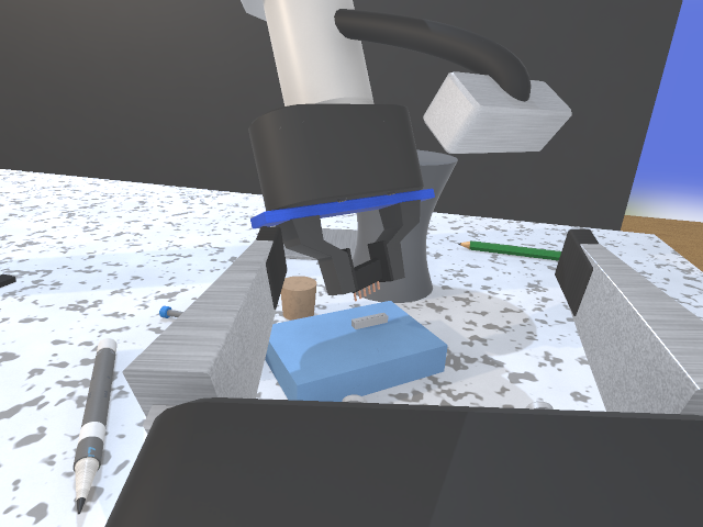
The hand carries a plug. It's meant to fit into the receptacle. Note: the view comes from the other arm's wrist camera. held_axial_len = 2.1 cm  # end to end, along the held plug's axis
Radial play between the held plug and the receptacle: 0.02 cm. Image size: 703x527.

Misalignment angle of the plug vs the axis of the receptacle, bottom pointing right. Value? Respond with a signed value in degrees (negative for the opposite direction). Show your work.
Bottom at [367, 294]
20 mm back along its center line: [363, 265]
If it were straight, that would be at [369, 264]
The difference has a component of 6.0 px left
At about 1.72 px/mm, that's 6.0 / 1.72 = 3.5 mm
Its back end leans asin(3.5 / 20) = 10° that way, so its bottom points right
Answer: 10

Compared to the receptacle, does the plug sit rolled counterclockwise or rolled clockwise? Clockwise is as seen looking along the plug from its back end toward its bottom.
counterclockwise

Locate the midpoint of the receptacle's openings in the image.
[370, 317]

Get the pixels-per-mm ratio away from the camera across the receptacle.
0.8

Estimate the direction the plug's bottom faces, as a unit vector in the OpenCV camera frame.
[0.14, 0.88, 0.46]

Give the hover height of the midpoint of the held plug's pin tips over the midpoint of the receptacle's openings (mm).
14.5 mm

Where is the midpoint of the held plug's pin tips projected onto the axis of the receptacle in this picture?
[371, 296]

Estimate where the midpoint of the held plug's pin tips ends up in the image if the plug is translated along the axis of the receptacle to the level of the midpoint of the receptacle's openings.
[366, 316]

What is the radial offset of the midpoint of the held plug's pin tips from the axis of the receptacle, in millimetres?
2.9 mm
